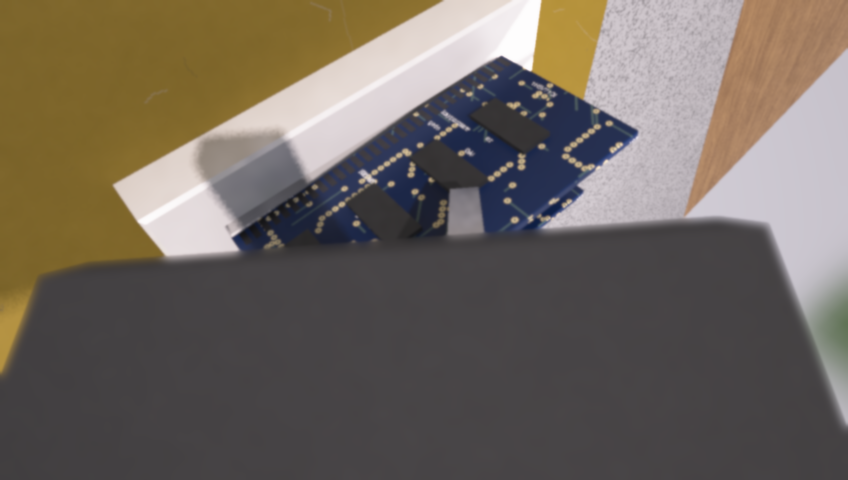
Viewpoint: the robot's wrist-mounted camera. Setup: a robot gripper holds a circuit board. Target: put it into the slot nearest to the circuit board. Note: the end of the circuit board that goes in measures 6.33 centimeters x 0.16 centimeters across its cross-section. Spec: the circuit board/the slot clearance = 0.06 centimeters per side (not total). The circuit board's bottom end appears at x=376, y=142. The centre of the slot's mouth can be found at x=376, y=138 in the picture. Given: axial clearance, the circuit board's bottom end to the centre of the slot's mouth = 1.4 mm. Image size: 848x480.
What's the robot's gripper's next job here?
Swing the circuit board's rear end 8° away from the camera, pivoting on its leading end. Roll it 5° clockwise, as seen from its rear end. Move the circuit board 1 mm up in the image and 1 mm away from the camera. Then slide it straight in.
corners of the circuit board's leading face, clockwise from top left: x=235, y=233, x=496, y=57, x=497, y=63, x=240, y=239
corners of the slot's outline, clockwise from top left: x=226, y=226, x=498, y=56, x=497, y=67, x=232, y=235
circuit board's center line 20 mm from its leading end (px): x=440, y=197
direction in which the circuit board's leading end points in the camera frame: [-0.59, -0.56, 0.58]
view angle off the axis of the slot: 53°
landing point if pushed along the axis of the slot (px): x=371, y=138
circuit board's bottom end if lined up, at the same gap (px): x=381, y=142
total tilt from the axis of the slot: 8°
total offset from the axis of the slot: 1 mm
